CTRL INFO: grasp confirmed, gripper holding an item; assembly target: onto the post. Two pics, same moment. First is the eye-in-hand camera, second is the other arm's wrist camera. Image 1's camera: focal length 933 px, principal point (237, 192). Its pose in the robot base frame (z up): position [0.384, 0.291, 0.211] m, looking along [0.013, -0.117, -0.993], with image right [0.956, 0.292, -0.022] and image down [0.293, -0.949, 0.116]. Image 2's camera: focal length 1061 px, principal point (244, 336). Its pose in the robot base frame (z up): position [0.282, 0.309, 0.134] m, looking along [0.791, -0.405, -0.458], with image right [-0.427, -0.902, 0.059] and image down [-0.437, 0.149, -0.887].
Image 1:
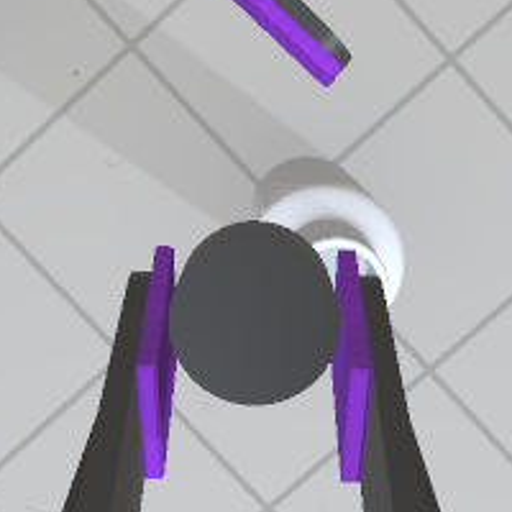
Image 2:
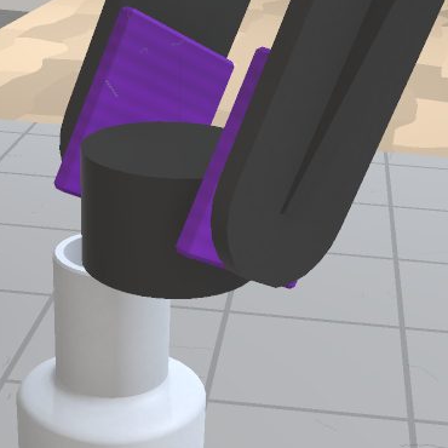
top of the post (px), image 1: (336, 290)
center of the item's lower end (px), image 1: (254, 296)
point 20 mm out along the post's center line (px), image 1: (350, 326)
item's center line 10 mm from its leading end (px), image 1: (254, 313)
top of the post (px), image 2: (112, 251)
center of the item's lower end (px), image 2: (171, 262)
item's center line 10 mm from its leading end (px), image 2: (173, 184)
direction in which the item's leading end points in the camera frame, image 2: [-0.06, 0.89, 0.46]
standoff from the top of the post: 2.6 mm
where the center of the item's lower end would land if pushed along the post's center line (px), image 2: (170, 281)
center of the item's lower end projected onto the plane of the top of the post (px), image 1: (254, 292)
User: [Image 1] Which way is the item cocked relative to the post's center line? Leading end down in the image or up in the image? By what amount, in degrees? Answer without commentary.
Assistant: 0°
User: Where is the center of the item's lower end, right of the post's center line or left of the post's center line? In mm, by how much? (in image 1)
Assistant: left, 11.7 mm
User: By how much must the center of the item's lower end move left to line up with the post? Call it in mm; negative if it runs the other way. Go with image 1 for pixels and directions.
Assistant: -11.7
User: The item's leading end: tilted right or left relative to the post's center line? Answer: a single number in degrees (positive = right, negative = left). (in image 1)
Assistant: 0
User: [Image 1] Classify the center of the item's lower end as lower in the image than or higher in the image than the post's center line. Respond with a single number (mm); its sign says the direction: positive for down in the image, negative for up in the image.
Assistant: +0.3
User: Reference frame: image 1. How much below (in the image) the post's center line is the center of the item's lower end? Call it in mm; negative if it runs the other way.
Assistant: +0.3
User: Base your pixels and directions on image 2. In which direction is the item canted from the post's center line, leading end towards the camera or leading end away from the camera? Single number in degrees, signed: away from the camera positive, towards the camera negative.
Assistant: 0
